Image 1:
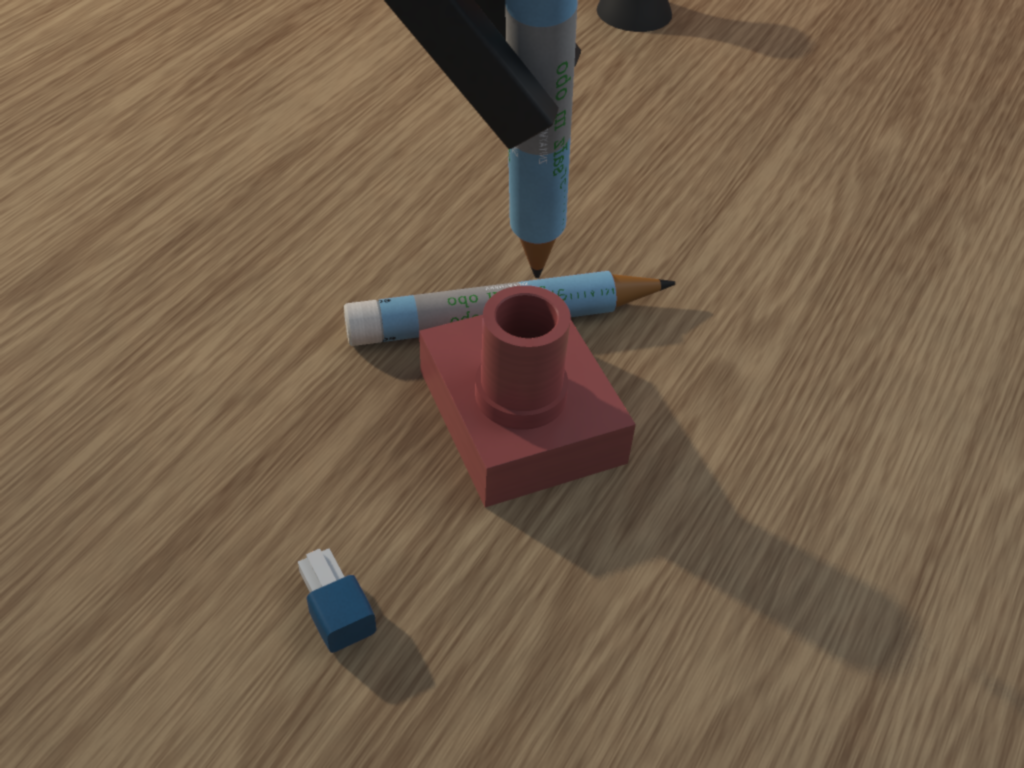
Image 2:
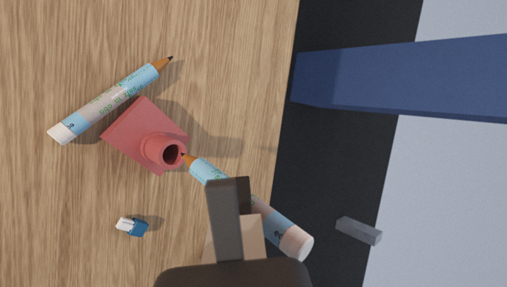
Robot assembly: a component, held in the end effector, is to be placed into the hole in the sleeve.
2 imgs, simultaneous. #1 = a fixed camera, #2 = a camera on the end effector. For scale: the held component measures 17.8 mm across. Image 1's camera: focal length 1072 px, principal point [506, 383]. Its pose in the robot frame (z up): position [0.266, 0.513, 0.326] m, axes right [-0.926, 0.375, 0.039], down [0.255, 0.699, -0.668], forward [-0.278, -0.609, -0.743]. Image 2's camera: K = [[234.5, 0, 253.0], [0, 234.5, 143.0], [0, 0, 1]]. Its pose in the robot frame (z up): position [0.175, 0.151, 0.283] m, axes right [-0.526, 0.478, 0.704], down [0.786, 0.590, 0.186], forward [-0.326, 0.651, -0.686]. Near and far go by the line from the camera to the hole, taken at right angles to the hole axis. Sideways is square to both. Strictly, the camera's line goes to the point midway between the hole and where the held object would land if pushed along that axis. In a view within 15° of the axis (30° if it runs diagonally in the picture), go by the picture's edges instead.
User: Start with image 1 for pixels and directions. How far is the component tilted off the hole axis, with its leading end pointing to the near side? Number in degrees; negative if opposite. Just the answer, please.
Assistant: -12
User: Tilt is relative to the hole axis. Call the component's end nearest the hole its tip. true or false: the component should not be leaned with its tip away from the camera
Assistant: true
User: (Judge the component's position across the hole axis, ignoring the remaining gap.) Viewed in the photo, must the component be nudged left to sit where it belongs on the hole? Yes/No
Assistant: Yes
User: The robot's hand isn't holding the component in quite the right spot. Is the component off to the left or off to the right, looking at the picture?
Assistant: It's off to the right.
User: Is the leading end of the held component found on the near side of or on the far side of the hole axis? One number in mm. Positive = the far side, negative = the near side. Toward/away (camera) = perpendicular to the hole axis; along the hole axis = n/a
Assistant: 4
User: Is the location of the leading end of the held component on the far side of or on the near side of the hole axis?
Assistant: Far side
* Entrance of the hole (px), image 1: [526, 315]
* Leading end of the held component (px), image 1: [537, 276]
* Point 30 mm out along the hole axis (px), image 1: [531, 249]
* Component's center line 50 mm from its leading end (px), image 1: [538, 178]
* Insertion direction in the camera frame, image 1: [-0.04, 0.67, 0.74]
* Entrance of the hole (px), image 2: [173, 154]
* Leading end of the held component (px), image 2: [181, 153]
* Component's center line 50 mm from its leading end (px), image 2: [212, 177]
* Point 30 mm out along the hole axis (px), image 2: [188, 161]
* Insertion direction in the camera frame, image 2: [-0.70, -0.19, 0.69]
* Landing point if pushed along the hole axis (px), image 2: [174, 150]
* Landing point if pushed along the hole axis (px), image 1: [534, 307]
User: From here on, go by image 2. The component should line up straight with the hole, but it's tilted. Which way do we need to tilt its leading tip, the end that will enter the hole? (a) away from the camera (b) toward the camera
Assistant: a
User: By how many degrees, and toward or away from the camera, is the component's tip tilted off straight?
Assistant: 8 degrees, toward the camera.
